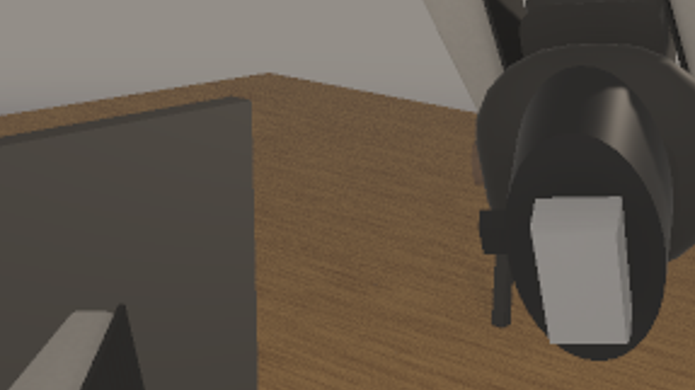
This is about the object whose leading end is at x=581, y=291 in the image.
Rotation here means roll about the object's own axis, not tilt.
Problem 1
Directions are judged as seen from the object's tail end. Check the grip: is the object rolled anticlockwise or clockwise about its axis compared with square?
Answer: anticlockwise
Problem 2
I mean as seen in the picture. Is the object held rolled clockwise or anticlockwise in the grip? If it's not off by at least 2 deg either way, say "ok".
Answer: clockwise
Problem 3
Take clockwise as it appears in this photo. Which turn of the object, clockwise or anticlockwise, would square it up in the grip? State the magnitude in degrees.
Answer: anticlockwise, 19 deg
